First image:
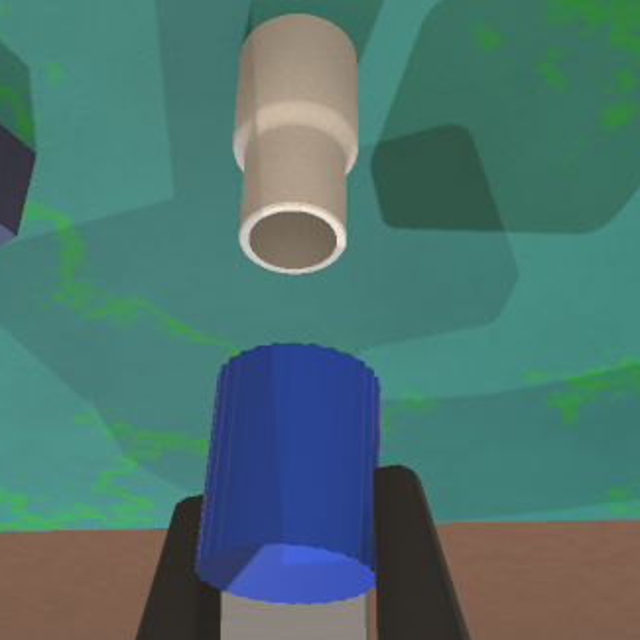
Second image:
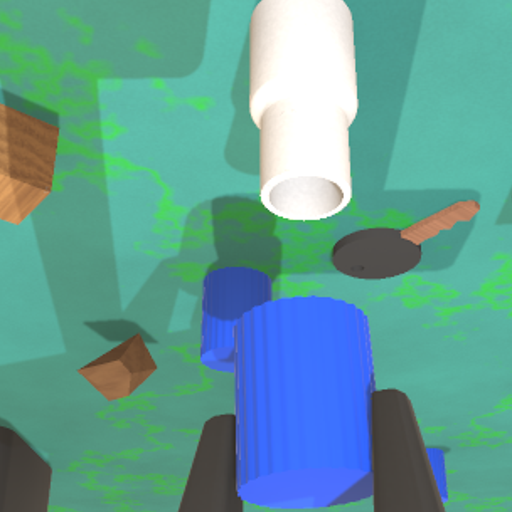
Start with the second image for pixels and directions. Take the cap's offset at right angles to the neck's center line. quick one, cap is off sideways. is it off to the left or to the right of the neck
to the left

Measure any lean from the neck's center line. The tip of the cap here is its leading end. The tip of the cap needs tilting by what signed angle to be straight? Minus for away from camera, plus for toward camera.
+3°

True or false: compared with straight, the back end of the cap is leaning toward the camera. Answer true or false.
true

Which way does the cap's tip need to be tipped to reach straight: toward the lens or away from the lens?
Toward the lens, by 3°.

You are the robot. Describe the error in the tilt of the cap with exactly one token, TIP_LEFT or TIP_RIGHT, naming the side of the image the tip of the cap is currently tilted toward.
TIP_LEFT

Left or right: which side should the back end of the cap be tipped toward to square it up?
Left

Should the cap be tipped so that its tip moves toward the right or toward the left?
Its tip should move toward the right.
